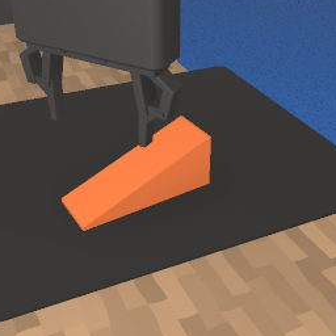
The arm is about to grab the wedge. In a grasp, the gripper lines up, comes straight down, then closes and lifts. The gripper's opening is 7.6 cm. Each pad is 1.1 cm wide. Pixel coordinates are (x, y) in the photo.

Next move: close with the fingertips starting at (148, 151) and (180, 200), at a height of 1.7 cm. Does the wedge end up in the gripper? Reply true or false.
true
